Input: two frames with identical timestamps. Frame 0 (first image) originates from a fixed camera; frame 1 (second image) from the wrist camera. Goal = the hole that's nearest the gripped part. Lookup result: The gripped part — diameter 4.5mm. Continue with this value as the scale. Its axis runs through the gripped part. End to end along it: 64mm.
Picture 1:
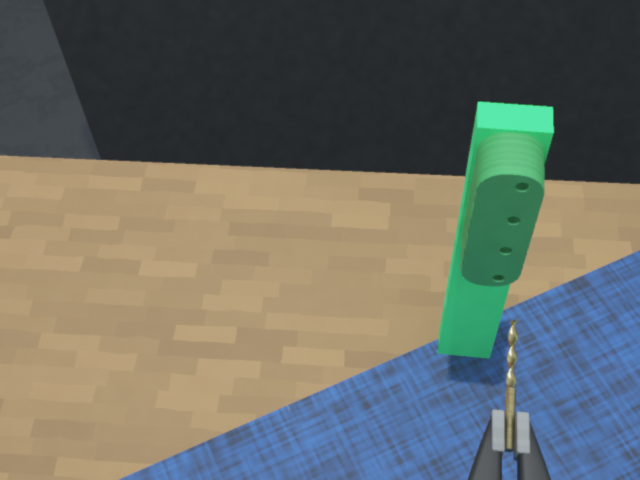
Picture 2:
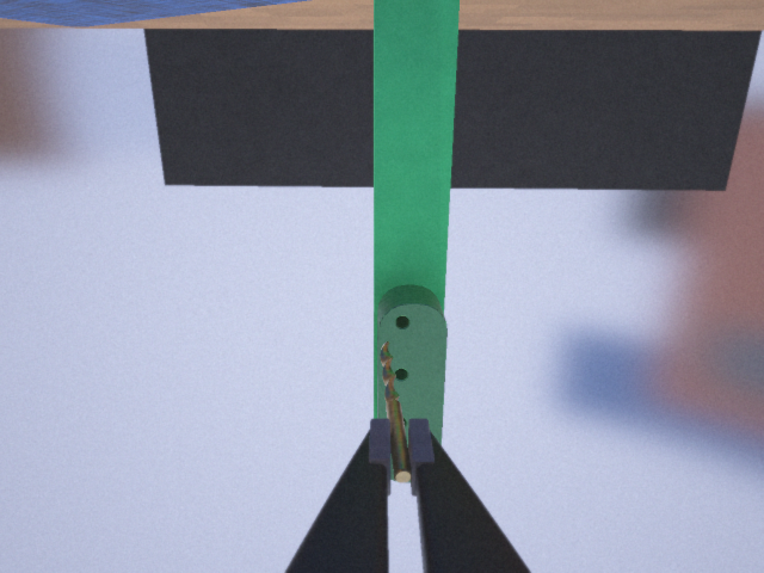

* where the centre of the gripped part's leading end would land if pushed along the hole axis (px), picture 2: (383, 321)

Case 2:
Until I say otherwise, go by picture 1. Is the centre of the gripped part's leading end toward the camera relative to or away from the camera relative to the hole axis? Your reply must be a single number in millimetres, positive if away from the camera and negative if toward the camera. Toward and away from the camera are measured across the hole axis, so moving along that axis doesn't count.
1
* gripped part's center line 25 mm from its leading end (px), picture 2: (390, 385)
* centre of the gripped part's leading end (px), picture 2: (385, 346)
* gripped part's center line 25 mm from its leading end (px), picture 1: (511, 368)
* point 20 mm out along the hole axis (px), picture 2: (405, 344)
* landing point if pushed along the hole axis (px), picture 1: (514, 280)

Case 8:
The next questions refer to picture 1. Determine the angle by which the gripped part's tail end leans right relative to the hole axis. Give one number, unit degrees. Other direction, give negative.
-2.0
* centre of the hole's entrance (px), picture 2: (402, 322)

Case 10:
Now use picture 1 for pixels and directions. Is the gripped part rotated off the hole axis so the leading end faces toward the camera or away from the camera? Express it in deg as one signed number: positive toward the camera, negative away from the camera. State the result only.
-3.6
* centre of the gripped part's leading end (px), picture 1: (514, 321)
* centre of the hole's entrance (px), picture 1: (498, 278)
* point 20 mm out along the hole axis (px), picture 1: (498, 315)

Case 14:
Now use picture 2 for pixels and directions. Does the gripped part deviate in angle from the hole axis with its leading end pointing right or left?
left

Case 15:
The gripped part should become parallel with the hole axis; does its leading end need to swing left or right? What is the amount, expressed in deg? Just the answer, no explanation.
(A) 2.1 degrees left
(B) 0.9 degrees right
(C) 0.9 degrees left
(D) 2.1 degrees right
D
